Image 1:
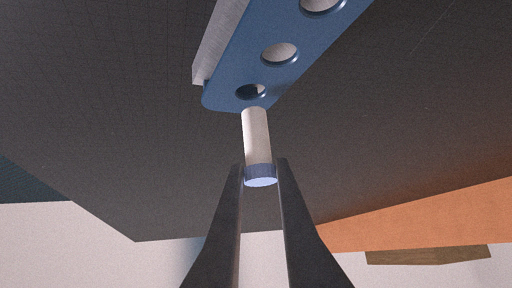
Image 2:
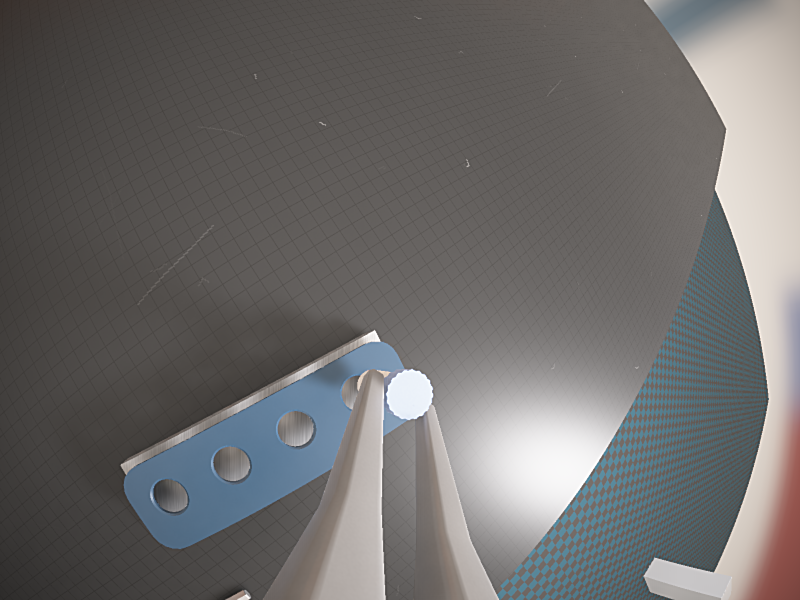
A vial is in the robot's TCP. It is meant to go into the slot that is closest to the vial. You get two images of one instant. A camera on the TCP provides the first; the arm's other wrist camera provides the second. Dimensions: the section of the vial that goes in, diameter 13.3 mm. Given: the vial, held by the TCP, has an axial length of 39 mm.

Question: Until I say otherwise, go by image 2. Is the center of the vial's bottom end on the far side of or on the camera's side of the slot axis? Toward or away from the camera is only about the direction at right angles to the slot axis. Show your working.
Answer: Image 2: tip at (371, 385), slot at (359, 393)
Image 1: tip at (253, 111), slot at (251, 92)
Let g be the gap along the axis, d the offset away from image 2's camera, and s the offset downward in image 2
s ≈ -4.5 mm
In image 2 it looks 4.3 mm out along the axis: 0.32 g + 0.95 d + 0.04 s = 4.3
In image 1 it looks 10.2 mm out along the axis: 0.87 g + 0.2 d - 0.46 s = 10.2
Solving: g = 9.0 mm, d = 1.7 mm
So: Far side
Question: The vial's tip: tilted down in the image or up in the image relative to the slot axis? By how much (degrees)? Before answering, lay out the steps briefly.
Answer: Tip at (371, 385)
30 mm back along its center line: (399, 392)
If it were straight, that would be at (400, 389)
The difference has a component of 3.0 px down in the image
At about 2.84 px/mm, that's 3.0 / 2.84 = 1.1 mm
Its rear end leans asin(1.1 / 30) = 2° that way, so its tip points up in the image
So: Up, 2°
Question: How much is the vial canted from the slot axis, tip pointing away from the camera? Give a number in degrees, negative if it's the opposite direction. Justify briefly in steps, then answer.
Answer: Tip at (371, 385)
30 mm back along its center line: (399, 392)
If it were straight, that would be at (400, 389)
The difference has a component of 1.2 px towards the camera
At about 2.61 px/mm, that's 1.2 / 2.61 = 0.5 mm
Its rear end leans asin(0.5 / 30) = 1° that way, so its tip points away from the camera
So: 1
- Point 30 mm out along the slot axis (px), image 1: (256, 144)
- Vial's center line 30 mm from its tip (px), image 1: (259, 164)
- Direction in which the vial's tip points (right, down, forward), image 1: [-0.10, -0.92, 0.39]
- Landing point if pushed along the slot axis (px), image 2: (364, 384)
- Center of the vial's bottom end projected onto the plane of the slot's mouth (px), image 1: (251, 96)
